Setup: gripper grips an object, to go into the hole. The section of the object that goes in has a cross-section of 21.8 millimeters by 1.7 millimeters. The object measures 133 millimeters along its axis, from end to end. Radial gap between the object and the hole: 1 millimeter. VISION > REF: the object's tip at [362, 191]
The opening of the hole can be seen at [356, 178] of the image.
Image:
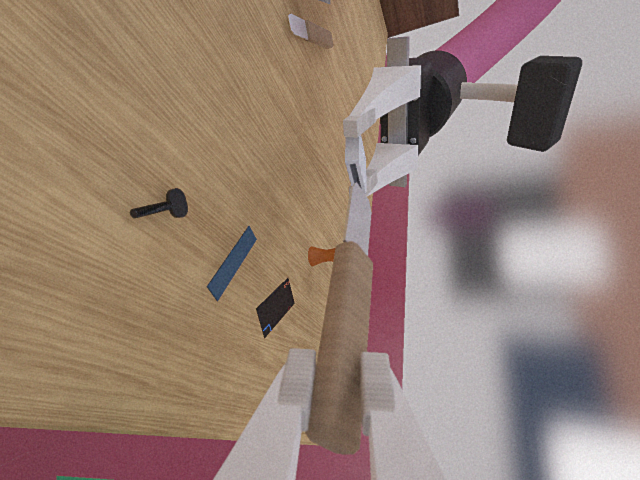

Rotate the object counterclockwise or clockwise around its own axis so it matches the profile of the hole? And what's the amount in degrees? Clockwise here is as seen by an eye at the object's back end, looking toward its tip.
clockwise, 19°
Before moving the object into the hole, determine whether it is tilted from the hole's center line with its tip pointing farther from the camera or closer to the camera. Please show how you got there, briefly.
If it were straight, the object would be seen about 43° from end-on
It's seen about 41° from end-on
Its back end leans 43 - 41 = 2° closer to the camera, so its tip points farther from the camera
So: farther
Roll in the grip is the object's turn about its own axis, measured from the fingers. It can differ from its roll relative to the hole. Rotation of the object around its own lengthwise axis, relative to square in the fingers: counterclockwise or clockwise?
counterclockwise
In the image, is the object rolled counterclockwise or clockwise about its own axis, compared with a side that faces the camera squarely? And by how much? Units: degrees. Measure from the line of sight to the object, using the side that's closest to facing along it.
counterclockwise, 34°
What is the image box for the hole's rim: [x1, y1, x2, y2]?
[349, 163, 362, 193]
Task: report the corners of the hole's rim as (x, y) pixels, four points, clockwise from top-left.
[349, 164], [355, 163], [362, 192], [356, 193]
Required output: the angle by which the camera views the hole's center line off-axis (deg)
41°
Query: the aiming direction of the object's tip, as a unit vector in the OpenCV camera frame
[0.16, -0.74, 0.65]
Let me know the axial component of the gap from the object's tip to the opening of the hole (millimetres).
11.3 mm
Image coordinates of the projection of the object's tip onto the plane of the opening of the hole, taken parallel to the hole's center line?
[362, 178]
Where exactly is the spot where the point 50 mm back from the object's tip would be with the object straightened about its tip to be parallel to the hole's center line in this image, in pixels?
[363, 260]
